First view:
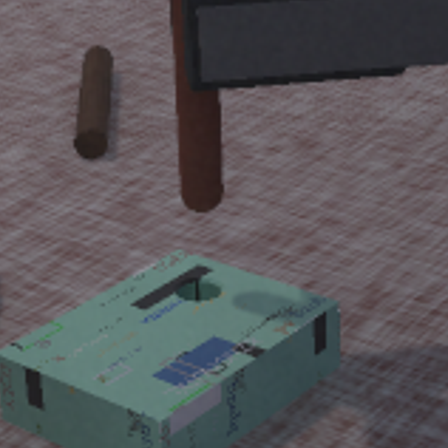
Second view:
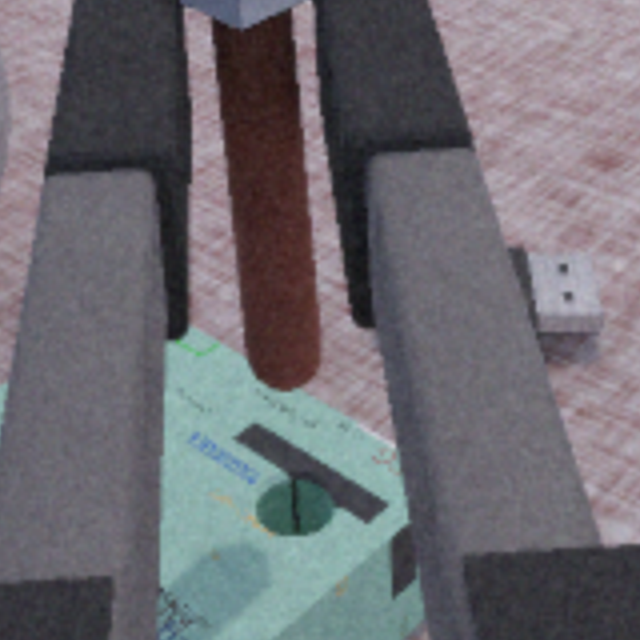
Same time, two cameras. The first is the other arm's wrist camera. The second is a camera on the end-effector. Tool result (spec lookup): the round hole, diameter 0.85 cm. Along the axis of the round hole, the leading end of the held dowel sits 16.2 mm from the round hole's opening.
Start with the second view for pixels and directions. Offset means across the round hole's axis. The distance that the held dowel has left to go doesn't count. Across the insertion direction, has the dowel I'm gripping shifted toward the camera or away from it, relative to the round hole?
It has shifted toward the camera.
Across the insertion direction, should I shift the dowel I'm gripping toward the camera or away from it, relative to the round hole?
I should shift it away from the camera.
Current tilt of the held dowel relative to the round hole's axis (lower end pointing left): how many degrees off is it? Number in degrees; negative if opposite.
-2
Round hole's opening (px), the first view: [199, 289]
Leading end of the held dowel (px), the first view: [202, 210]
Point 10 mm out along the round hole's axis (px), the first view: [197, 241]
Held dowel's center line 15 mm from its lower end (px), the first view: [199, 136]
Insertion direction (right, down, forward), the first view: [0.05, 0.91, 0.41]
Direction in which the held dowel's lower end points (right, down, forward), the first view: [0.05, 0.90, 0.43]
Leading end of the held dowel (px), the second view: [287, 382]
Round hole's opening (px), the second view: [294, 503]
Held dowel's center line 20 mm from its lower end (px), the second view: [270, 213]
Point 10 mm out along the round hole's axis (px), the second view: [289, 424]
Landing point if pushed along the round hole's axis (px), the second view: [296, 511]
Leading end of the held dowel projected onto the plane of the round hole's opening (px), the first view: [206, 288]
